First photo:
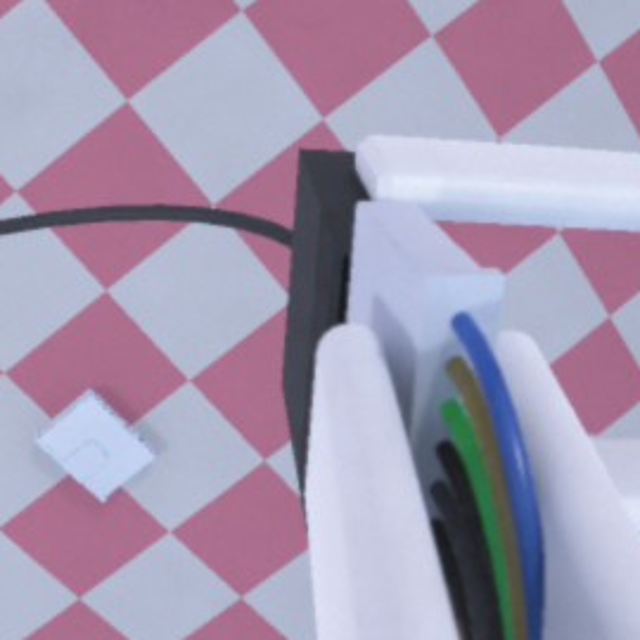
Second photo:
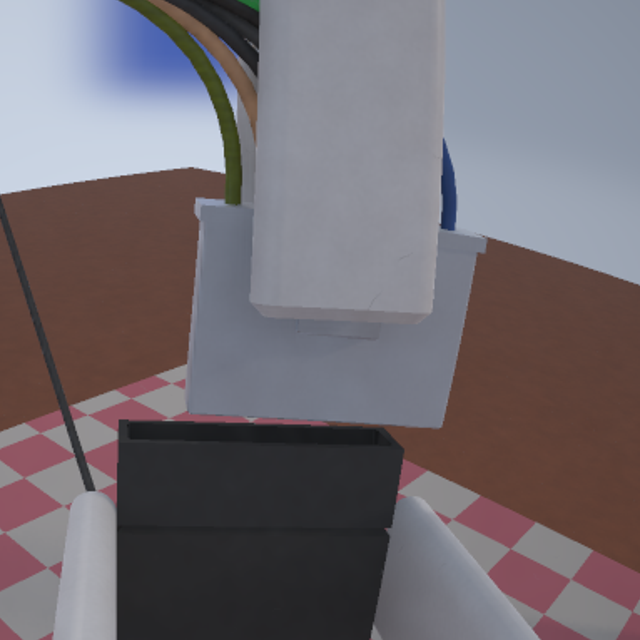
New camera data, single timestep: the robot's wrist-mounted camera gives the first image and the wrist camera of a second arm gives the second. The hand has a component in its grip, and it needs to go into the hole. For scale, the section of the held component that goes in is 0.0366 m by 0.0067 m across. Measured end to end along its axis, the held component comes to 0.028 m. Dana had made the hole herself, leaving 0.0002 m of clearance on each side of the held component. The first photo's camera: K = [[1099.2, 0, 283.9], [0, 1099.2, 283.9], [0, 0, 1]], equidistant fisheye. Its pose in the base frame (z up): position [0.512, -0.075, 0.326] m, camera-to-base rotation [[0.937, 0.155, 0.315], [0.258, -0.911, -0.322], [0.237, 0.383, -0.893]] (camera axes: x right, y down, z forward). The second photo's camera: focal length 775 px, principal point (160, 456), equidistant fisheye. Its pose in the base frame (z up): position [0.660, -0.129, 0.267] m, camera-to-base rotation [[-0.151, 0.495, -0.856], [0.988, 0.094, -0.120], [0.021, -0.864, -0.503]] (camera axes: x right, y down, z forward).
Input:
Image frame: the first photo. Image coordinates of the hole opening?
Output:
(359, 399)
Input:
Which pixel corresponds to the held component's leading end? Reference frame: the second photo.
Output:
(315, 412)
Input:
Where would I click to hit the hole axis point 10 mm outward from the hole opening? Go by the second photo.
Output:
(266, 364)
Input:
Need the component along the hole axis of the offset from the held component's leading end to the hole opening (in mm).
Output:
3.4 mm
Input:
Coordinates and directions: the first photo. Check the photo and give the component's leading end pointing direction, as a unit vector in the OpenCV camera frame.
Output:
[-0.17, -0.33, 0.93]
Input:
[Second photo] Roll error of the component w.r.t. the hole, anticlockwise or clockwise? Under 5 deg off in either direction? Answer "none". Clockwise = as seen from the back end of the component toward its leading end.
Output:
none
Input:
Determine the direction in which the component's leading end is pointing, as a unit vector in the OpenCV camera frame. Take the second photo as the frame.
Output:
[-0.07, 0.90, 0.43]
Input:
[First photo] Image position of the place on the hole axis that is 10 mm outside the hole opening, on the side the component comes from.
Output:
(371, 438)
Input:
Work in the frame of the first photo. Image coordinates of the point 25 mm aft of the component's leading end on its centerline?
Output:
(434, 455)
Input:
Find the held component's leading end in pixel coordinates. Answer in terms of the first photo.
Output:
(371, 354)
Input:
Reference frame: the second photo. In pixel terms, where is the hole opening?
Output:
(260, 434)
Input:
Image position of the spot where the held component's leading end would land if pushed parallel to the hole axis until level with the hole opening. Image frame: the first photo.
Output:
(367, 342)
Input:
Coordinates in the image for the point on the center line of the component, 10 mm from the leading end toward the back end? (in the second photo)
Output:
(326, 344)
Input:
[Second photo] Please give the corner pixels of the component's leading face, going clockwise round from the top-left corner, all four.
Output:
(183, 396), (426, 411), (442, 429), (187, 415)
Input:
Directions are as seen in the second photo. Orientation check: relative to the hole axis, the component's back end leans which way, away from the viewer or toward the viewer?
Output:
Toward
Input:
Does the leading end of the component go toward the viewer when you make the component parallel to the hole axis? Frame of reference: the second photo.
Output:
Yes
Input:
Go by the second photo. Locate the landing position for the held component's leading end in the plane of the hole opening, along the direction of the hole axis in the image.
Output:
(313, 436)
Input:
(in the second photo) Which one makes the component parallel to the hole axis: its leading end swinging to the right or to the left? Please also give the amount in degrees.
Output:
Right, 3 deg
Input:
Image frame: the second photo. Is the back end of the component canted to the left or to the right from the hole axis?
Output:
Right
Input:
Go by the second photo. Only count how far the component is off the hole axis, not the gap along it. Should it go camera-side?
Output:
Yes.
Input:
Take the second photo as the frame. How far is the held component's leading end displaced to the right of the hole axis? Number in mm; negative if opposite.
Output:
7.4
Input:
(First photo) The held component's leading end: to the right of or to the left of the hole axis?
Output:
Right
